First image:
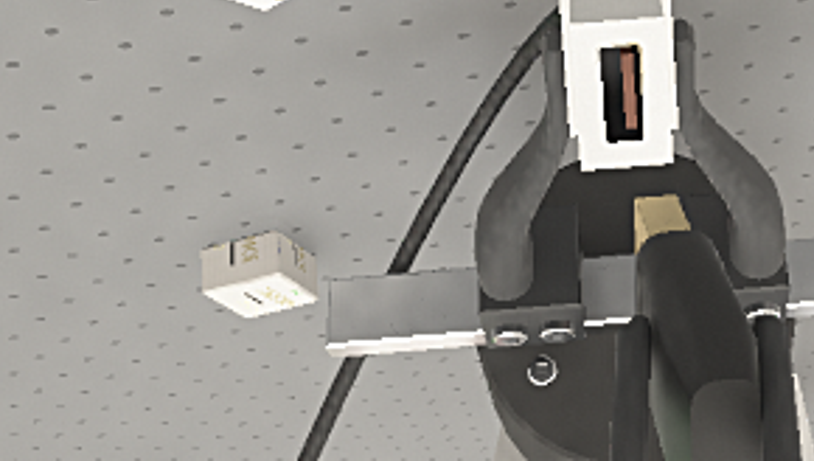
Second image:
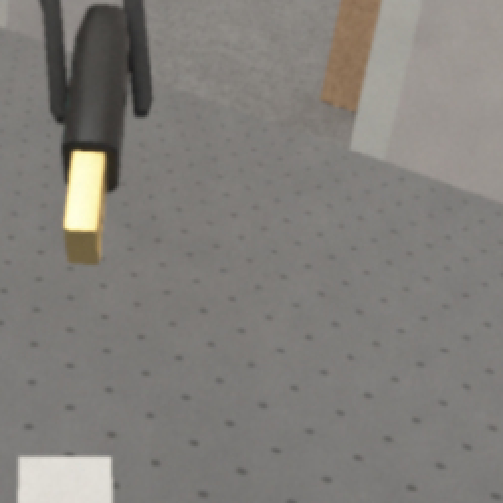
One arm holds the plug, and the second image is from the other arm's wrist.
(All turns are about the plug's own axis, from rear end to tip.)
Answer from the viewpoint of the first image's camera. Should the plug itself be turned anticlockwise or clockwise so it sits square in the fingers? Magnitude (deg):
Anticlockwise, 0.5°
